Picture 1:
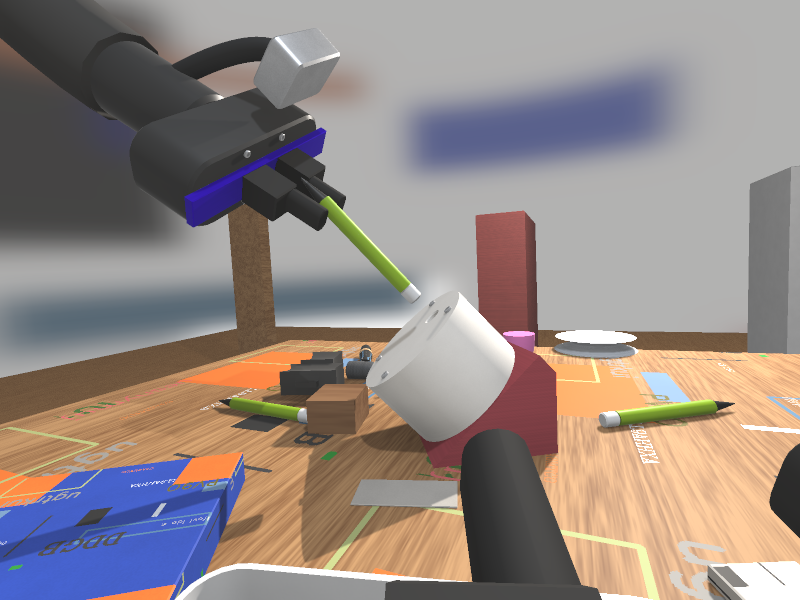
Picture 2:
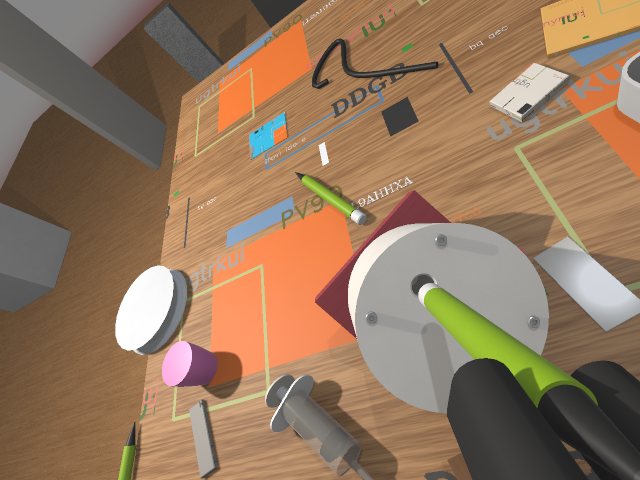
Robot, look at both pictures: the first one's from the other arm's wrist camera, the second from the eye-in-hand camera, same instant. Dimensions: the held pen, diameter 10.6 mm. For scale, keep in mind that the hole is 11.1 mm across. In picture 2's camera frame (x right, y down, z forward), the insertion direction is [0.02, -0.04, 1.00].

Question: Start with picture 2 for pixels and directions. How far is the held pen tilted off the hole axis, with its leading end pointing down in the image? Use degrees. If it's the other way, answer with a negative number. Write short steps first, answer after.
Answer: Leading end at x=430, y=294
50 mm back along its center line: x=472, y=330
If it were straight, that would be at x=481, y=328
The difference has a component of 2.3 px down in the image
At about 3.4 px/mm, that's 2.3 / 3.4 = 0.7 mm
Its rear end leans asin(0.7 / 50) = 1° that way, so its leading end points up in the image
Answer: -1

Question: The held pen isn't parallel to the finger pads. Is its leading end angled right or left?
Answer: right

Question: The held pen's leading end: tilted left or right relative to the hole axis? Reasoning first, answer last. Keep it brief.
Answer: Leading end at x=430, y=294
50 mm back along its center line: x=472, y=330
If it were straight, that would be at x=481, y=328
The difference has a component of 9.0 px left
At about 3.46 px/mm, that's 9.0 / 3.46 = 2.6 mm
Its rear end leans asin(2.6 / 50) = 3° that way, so its leading end points right
Answer: right

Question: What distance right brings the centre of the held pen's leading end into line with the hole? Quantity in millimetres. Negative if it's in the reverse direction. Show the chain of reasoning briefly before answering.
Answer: Leading end at x=430, y=294, hole at x=423, y=286
Gap along the axis ≈ 16.4 mm
Pushed straight in, it lands at x=420, y=288
Its miss has a component of 3.8 px left
Scale that way ≈ 2.1 px/mm
Offset = 3.8 / 2.1 = 1.8 mm
Answer: 1.8
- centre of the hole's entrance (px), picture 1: x=432, y=316
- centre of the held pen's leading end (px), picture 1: x=416, y=299
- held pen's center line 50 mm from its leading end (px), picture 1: x=367, y=247
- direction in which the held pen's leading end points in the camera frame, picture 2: [0.07, -0.06, 1.00]
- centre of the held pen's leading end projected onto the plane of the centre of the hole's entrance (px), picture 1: x=432, y=315
